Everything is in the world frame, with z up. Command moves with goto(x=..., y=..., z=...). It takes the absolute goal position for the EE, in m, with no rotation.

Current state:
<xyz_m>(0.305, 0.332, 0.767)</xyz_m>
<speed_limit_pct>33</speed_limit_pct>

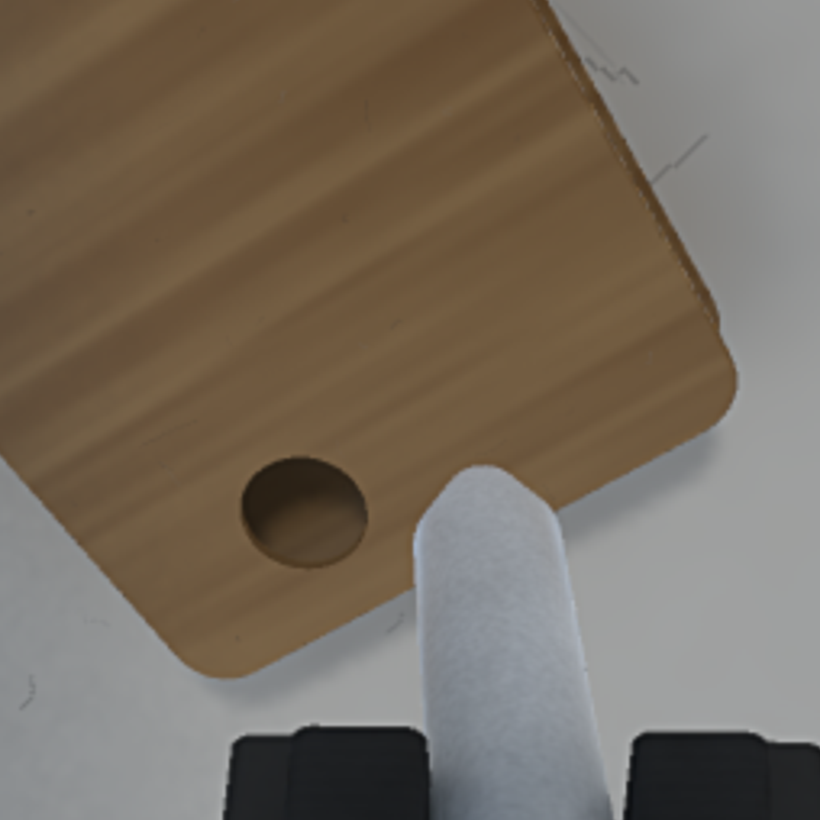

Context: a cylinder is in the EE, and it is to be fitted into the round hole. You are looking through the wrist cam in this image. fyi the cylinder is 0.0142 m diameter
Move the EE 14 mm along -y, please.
goto(x=0.305, y=0.318, z=0.767)
